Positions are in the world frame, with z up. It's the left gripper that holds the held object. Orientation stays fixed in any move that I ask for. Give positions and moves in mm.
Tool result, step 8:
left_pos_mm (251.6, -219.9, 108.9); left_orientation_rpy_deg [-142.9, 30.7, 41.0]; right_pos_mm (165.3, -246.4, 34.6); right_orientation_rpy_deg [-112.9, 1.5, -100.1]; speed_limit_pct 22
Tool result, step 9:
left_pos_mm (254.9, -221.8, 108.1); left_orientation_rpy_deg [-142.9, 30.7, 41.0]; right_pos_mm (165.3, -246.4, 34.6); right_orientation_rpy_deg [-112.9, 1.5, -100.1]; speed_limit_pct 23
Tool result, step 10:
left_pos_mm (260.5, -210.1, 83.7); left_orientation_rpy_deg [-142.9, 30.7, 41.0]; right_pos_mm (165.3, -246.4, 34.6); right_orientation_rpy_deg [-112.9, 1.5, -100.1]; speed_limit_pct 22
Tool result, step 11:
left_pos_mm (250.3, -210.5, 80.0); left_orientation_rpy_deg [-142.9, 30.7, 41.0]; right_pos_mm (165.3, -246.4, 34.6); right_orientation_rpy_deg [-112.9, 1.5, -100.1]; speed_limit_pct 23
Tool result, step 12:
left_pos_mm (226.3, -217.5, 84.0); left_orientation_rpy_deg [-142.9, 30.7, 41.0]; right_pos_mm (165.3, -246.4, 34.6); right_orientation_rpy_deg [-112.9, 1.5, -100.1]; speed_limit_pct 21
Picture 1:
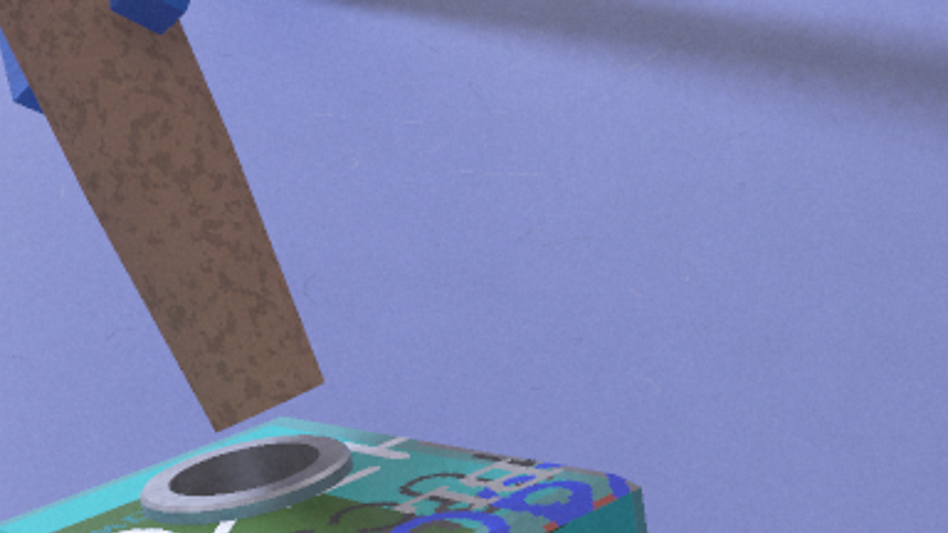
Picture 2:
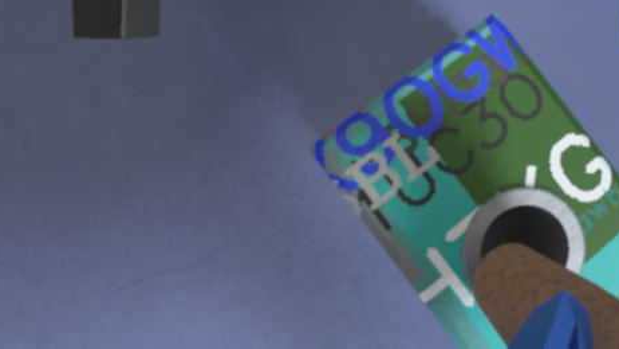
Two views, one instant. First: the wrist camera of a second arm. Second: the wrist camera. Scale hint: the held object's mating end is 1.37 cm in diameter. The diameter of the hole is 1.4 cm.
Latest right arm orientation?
[-112.9, 1.5, -100.1]
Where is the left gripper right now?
(226.3, -217.5, 84.0)
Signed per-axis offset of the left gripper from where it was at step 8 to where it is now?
(-25.3, 2.4, -24.9)
